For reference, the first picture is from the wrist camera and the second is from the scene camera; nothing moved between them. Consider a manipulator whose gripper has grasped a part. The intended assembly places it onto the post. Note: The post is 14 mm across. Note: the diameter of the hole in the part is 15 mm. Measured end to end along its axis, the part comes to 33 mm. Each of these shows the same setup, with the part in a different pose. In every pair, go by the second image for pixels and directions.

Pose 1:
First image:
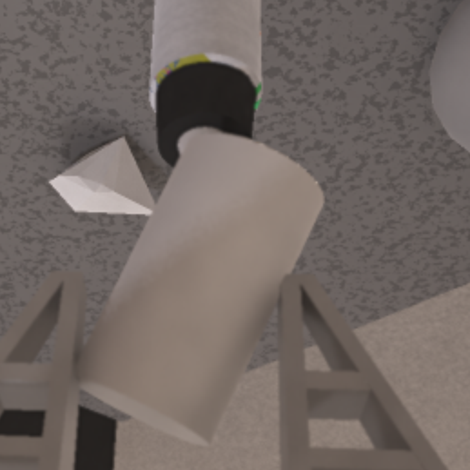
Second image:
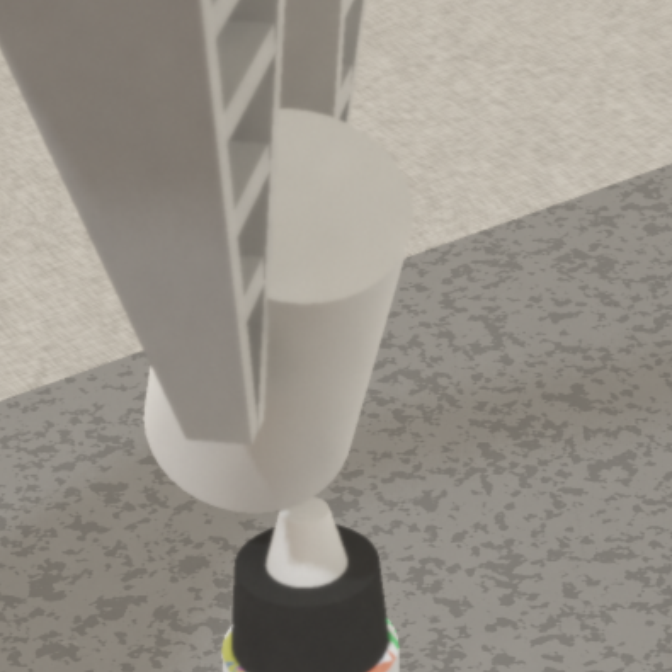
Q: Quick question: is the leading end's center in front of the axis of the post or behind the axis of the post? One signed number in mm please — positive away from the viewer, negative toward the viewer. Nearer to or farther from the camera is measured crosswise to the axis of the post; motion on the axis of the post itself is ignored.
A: 7.6

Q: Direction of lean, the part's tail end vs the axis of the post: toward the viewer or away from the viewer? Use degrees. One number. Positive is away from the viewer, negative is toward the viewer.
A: -27

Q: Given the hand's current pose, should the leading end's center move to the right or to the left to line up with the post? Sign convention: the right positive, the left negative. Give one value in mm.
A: 4.5

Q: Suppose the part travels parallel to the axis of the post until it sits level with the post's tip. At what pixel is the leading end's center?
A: (250, 464)

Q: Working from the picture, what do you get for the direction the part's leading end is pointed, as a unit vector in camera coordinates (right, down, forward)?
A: [-0.17, 0.54, 0.83]

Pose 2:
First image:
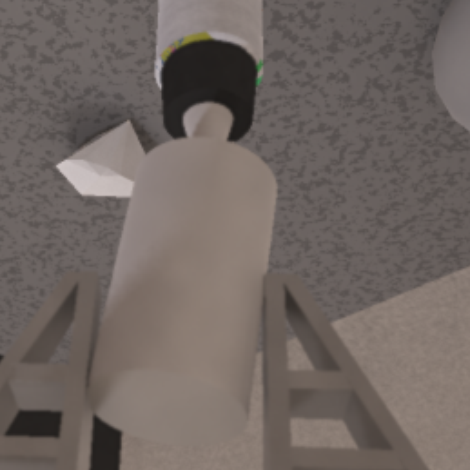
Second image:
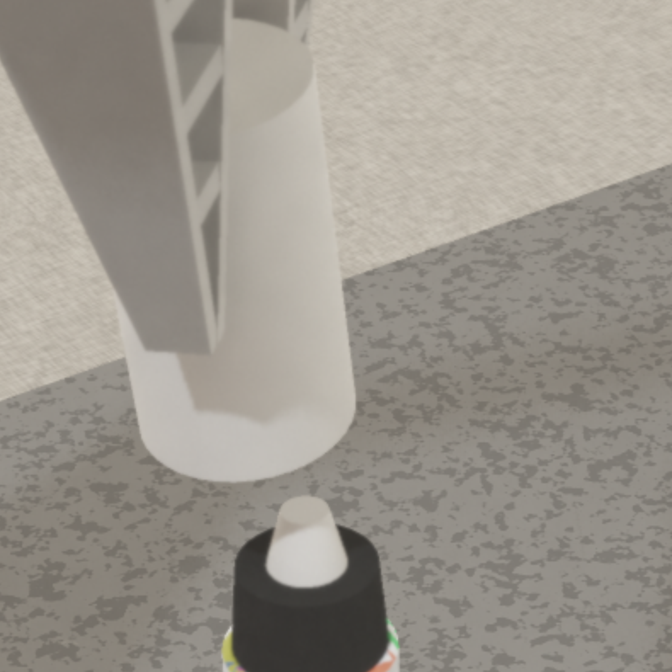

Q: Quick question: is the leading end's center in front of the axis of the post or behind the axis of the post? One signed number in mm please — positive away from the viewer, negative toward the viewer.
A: 1.0

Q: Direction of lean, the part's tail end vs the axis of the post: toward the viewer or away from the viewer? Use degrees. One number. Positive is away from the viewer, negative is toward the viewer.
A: -6

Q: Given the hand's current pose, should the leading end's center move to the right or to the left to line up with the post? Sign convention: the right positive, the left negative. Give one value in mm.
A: 4.4

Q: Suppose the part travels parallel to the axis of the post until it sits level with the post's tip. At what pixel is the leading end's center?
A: (253, 505)

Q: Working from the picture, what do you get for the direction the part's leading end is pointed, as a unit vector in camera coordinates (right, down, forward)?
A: [0.08, 0.80, 0.60]

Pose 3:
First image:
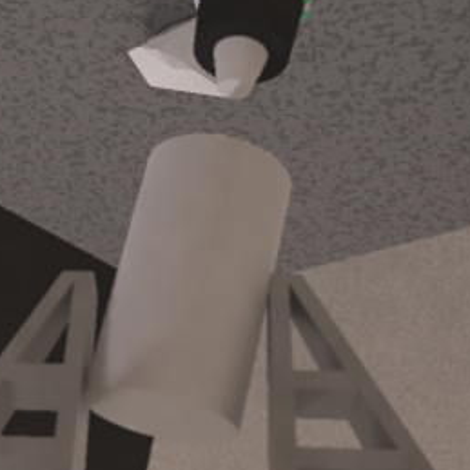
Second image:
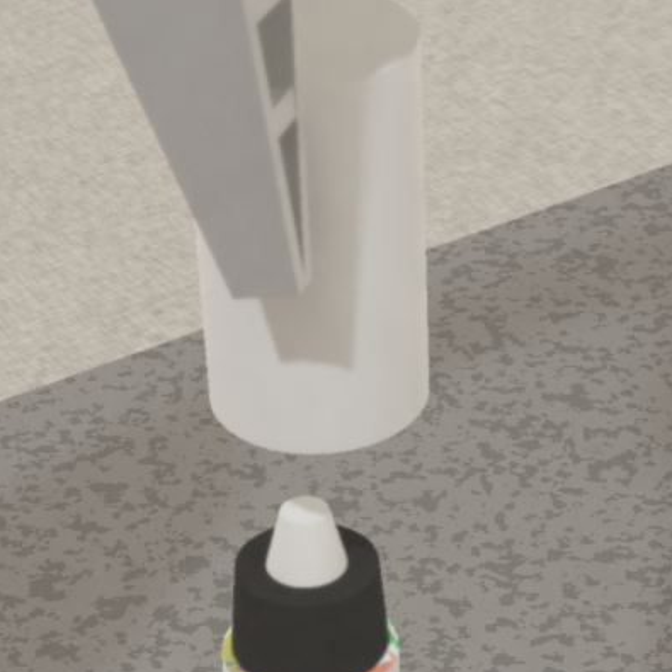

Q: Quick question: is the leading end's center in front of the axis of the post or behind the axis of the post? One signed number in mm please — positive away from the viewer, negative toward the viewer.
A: -0.2

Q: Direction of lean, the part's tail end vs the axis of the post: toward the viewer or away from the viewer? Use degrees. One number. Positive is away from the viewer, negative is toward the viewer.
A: -2

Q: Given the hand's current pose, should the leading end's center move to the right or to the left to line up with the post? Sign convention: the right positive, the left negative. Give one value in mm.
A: -1.7

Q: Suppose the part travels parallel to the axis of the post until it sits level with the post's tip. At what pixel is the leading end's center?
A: (324, 510)

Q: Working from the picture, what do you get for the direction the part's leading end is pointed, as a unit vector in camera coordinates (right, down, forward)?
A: [0.02, 0.84, 0.54]

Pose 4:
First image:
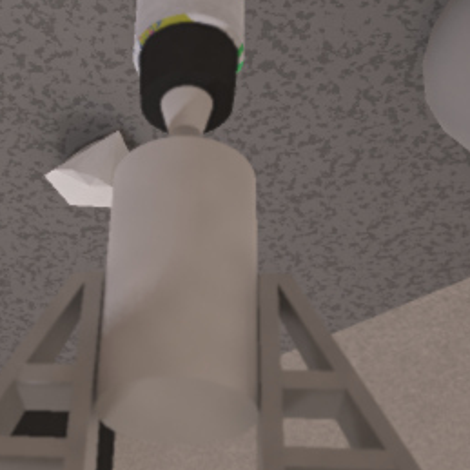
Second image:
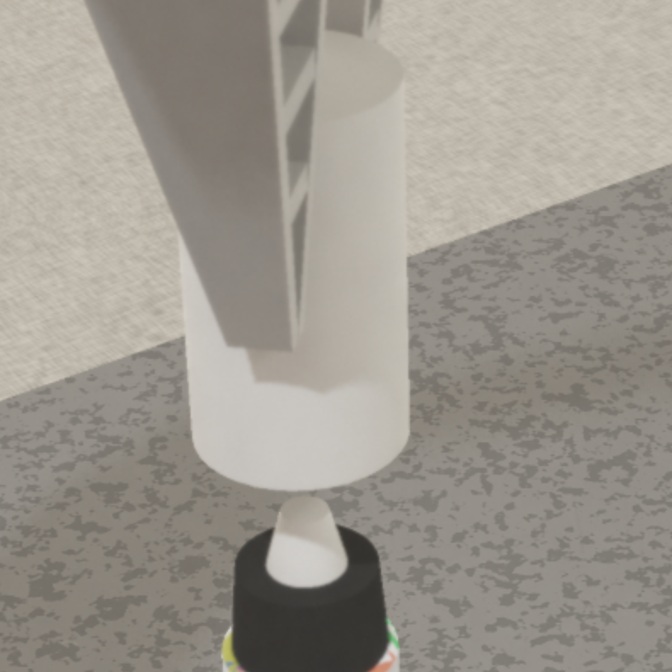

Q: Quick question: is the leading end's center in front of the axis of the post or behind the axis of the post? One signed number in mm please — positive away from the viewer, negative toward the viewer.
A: 0.0

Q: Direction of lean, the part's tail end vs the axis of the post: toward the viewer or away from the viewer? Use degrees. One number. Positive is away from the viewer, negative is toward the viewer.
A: 0

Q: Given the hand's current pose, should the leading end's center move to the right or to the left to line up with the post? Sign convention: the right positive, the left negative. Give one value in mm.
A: 0.0

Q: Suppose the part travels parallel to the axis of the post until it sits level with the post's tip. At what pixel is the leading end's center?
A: (304, 509)

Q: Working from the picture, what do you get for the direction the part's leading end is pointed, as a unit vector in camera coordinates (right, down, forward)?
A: [0.01, 0.86, 0.51]

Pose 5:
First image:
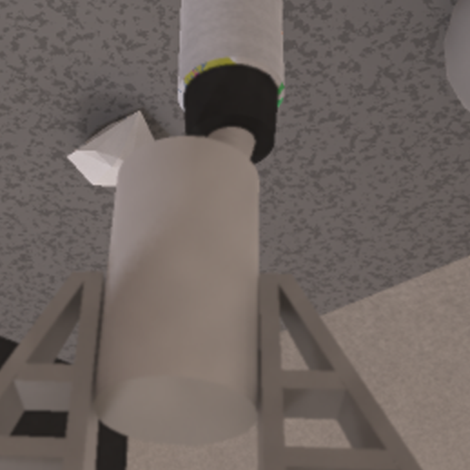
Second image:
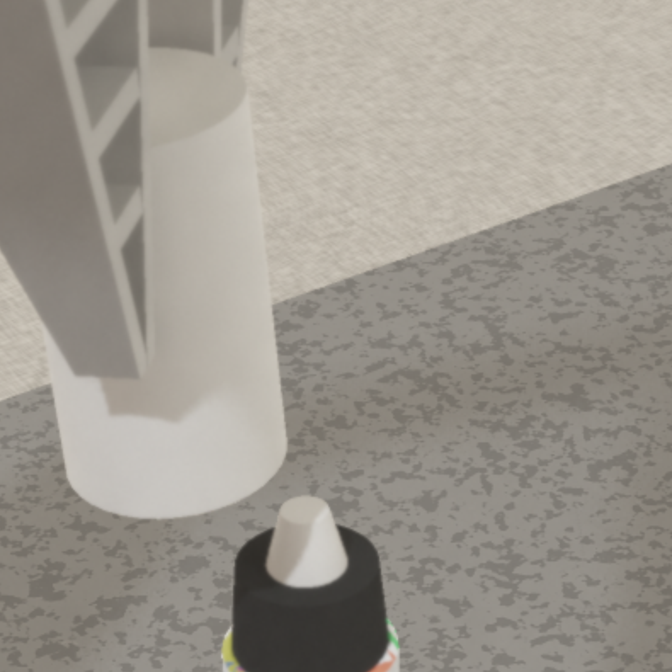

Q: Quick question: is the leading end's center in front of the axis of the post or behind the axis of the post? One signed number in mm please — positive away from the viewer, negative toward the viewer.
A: -3.0

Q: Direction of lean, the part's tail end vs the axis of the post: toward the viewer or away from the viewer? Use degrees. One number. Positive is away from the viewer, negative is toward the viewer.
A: 0

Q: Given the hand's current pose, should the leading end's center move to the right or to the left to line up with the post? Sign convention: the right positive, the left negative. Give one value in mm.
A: 10.4

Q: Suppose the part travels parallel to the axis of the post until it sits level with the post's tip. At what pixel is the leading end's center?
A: (183, 537)

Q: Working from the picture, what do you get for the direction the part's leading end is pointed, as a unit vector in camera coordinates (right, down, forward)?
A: [0.06, 0.86, 0.51]
